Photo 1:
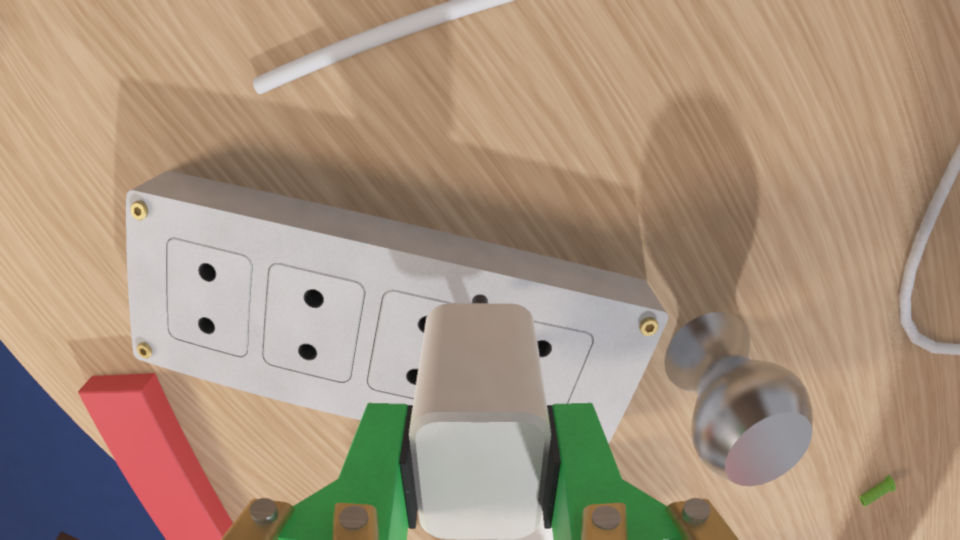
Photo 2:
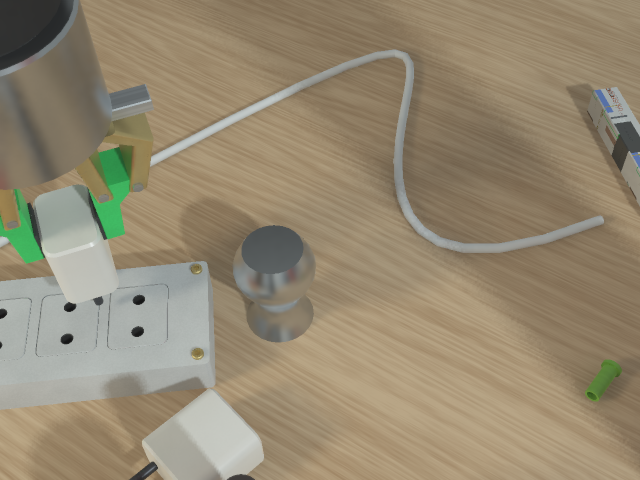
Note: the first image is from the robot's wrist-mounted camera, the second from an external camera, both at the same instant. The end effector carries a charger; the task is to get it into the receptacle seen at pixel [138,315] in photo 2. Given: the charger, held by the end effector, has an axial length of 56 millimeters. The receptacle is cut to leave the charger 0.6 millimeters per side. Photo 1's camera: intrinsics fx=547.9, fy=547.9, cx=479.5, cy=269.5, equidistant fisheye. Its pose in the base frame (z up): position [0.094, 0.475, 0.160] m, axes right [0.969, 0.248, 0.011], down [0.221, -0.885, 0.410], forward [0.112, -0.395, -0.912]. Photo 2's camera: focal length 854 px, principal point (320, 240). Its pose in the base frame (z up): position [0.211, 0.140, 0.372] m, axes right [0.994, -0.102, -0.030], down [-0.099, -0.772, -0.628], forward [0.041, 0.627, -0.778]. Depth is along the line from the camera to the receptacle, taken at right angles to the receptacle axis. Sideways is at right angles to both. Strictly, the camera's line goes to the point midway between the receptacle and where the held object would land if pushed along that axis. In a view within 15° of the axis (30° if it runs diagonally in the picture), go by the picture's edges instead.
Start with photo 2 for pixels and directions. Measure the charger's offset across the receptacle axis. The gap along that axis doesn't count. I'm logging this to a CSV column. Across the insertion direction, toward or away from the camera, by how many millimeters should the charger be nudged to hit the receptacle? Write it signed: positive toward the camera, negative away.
21.0
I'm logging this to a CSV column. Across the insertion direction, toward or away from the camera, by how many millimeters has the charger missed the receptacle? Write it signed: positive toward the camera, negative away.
-21.0
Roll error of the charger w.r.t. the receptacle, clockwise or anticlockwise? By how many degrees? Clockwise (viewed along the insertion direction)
anticlockwise, 14°
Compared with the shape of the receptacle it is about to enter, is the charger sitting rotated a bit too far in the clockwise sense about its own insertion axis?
No
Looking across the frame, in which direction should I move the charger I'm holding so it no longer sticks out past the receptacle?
To the right.
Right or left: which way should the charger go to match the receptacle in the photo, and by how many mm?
Right, 14.5 mm
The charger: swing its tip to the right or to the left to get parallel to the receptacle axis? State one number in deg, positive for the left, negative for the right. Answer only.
+1
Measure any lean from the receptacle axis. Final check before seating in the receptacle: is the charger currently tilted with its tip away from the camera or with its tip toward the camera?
It is tilted with its tip 3° away from the camera.
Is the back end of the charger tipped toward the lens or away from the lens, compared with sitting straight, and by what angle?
Toward the lens, 3°
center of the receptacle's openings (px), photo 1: (532, 374)
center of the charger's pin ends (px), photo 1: (480, 330)
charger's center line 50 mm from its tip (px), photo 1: (480, 464)
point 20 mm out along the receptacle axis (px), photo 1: (538, 415)
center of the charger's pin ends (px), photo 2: (95, 287)
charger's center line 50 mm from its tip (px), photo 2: (69, 226)
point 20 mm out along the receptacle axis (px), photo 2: (130, 292)
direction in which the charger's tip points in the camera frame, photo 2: [0.02, 0.59, 0.81]
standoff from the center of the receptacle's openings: 6.5 mm
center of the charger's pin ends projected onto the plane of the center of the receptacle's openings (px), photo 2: (98, 294)
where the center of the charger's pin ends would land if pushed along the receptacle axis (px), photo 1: (479, 318)
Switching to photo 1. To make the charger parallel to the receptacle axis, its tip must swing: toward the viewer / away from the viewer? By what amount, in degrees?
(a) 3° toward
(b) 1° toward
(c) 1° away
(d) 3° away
d
